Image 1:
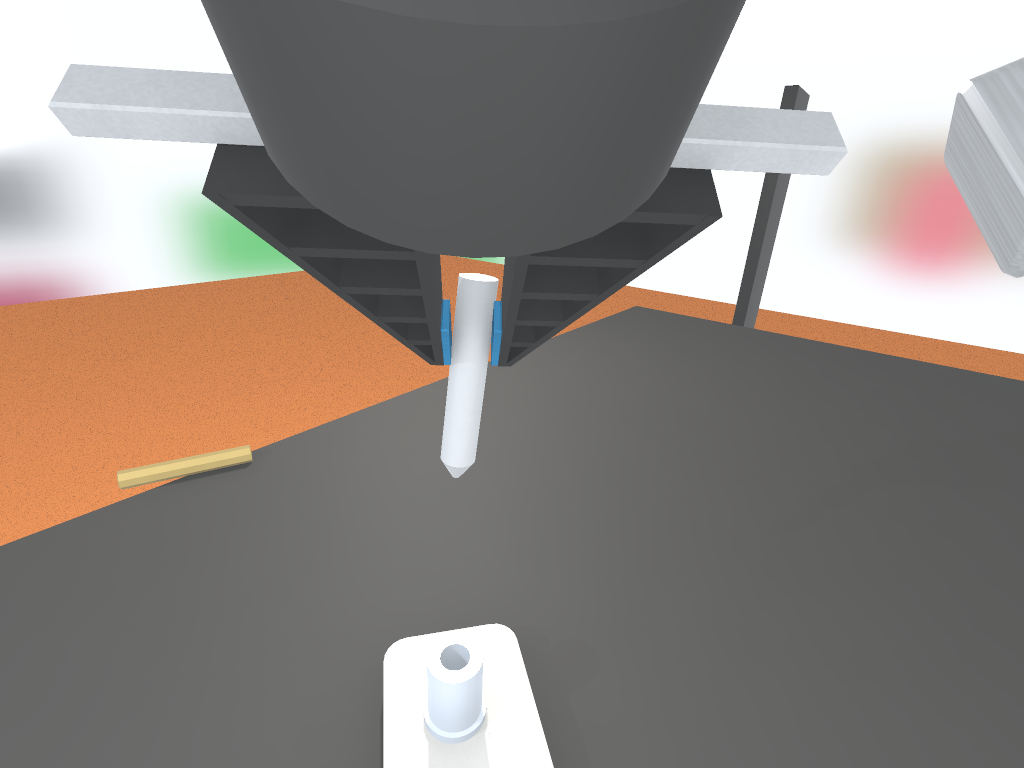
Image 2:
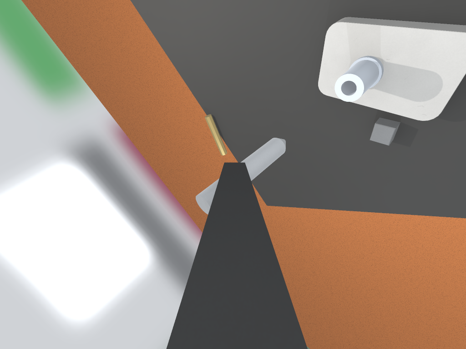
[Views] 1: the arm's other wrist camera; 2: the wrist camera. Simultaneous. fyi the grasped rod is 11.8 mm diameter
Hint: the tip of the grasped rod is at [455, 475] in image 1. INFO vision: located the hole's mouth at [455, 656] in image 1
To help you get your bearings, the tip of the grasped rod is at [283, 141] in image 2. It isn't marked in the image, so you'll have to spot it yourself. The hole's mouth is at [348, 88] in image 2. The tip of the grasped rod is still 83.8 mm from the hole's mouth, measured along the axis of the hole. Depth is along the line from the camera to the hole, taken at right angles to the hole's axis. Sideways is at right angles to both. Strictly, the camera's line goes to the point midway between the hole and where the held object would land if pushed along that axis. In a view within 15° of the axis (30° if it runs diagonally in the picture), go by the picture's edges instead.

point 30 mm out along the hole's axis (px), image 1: [455, 601]
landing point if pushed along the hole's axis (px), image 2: [344, 86]
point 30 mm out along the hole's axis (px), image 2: [330, 105]
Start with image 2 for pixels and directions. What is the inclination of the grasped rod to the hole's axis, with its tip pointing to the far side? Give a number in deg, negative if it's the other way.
4.9
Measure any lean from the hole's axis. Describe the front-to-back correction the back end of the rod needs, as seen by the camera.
Leaning away from the camera
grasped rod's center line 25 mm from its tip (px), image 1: [463, 411]
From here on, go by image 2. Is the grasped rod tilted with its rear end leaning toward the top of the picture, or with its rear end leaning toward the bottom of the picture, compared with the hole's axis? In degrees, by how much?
up, 2.3°
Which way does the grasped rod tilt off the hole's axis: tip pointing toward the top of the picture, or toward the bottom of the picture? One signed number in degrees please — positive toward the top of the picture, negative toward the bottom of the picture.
-2.3
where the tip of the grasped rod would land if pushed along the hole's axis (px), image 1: [455, 649]
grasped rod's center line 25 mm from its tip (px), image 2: [259, 160]
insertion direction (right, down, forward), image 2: [0.68, -0.59, 0.44]
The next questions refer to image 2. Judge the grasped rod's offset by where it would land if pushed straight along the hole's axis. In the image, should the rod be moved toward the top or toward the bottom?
Bottom
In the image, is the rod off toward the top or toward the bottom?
Top
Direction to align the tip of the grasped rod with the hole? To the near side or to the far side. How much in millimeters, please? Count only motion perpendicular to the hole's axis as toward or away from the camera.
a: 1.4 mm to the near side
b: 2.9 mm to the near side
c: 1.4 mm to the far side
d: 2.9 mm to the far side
a
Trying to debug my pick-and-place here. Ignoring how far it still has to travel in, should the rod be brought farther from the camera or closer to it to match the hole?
Closer
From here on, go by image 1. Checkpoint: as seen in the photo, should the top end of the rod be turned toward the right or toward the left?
left
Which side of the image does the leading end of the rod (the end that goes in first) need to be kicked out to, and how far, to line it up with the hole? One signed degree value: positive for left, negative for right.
-5.5°
